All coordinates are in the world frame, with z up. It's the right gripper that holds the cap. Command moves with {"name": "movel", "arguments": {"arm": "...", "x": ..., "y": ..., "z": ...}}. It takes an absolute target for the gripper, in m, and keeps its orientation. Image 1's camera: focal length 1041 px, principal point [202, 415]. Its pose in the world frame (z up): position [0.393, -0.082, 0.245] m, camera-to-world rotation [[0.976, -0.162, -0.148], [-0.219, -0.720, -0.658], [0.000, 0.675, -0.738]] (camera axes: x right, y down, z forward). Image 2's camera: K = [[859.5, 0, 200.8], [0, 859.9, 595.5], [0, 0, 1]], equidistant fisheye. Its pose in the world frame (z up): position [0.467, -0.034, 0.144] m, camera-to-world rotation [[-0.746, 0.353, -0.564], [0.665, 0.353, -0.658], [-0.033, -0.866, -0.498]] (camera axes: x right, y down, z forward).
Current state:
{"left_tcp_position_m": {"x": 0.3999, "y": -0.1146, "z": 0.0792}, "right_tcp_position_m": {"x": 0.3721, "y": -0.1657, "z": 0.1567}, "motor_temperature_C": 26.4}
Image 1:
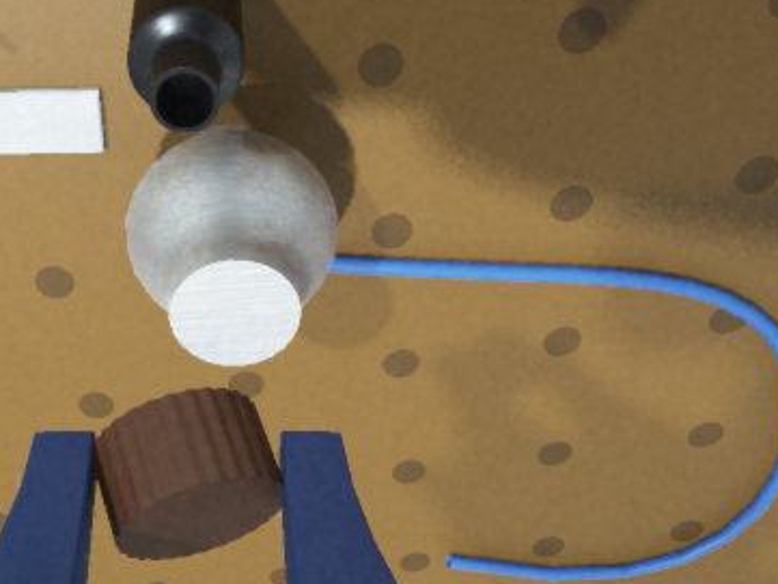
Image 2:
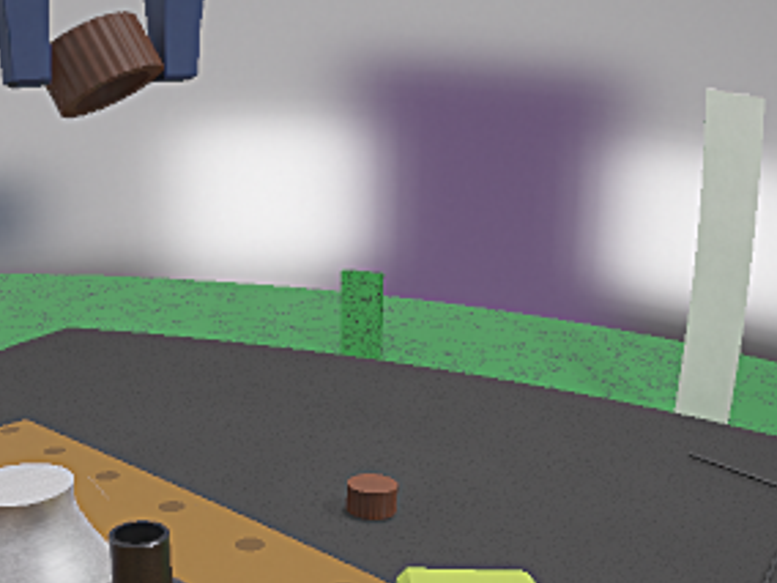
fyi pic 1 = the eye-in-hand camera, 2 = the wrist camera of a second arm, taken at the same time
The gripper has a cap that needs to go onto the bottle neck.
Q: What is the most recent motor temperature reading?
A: 26.4 C
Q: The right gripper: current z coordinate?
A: 0.1567 m
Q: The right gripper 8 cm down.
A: {"name": "movel", "arguments": {"arm": "right", "x": 0.3721, "y": -0.1657, "z": 0.0767}}
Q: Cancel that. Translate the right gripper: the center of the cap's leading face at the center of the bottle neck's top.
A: {"name": "movel", "arguments": {"arm": "right", "x": 0.3721, "y": -0.1661, "z": 0.0677}}
